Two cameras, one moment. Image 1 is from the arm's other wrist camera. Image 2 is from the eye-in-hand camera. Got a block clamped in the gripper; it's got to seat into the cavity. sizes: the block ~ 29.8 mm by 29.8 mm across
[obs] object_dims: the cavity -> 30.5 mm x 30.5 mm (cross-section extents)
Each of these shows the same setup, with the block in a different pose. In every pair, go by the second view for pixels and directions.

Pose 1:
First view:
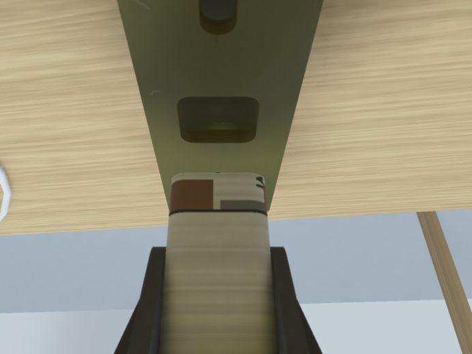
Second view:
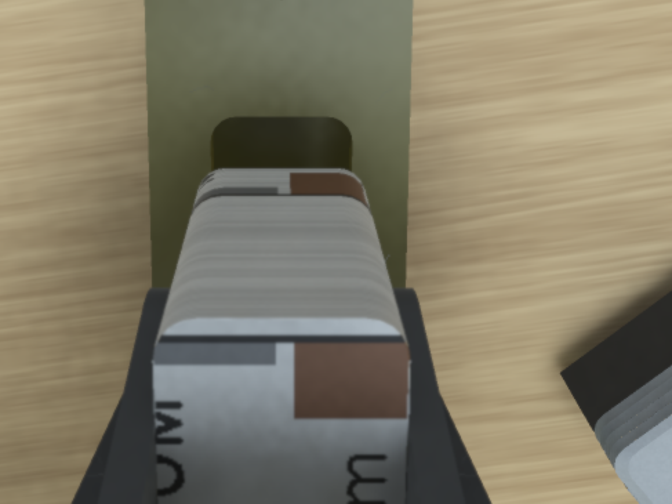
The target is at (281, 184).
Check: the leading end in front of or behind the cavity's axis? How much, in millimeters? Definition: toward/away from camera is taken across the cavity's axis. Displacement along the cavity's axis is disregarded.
0.0 mm

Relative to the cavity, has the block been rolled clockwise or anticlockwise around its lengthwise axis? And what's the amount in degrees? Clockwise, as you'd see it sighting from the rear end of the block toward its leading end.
0 degrees

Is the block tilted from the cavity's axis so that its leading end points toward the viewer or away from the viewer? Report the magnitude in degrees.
0 degrees

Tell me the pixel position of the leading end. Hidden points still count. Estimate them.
(281, 247)

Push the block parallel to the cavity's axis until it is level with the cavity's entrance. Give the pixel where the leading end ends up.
(281, 184)

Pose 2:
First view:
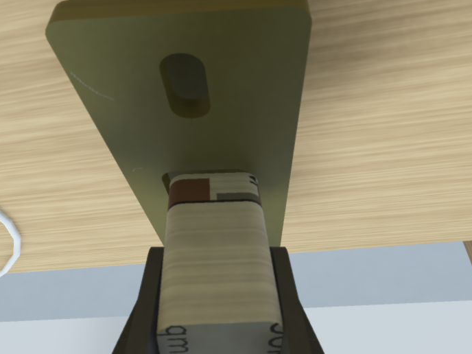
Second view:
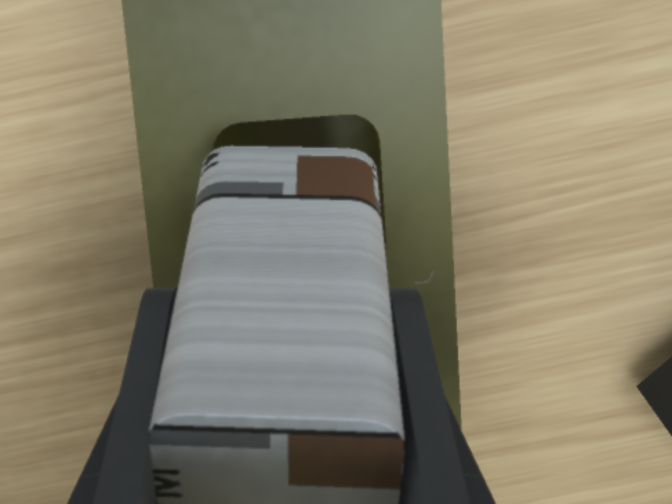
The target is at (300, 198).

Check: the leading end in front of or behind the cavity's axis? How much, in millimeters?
Behind, 0.5 mm

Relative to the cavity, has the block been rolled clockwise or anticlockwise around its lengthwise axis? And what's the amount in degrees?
Clockwise, 4 degrees

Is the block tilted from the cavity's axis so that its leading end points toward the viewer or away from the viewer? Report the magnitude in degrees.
Toward, 19 degrees

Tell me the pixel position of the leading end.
(289, 214)

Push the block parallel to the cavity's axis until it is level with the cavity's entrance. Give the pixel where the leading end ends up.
(289, 201)

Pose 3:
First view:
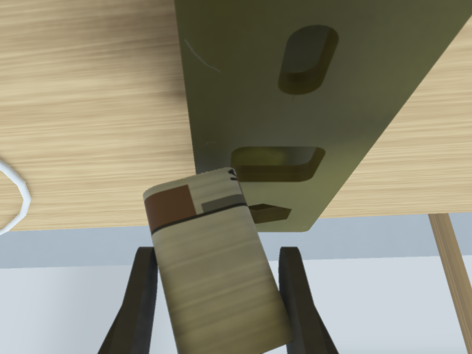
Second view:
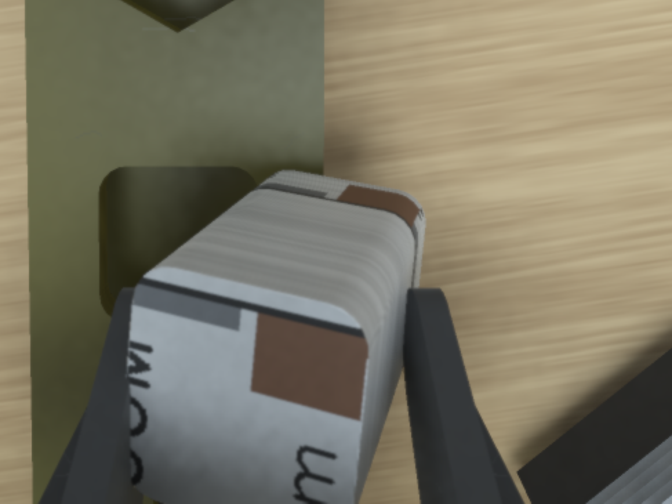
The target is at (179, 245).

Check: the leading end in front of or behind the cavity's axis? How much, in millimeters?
In front, 3.3 mm

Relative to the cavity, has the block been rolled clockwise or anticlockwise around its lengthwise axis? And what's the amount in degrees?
Clockwise, 5 degrees

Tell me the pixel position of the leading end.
(336, 261)

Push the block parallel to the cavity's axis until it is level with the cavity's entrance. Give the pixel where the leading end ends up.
(332, 242)
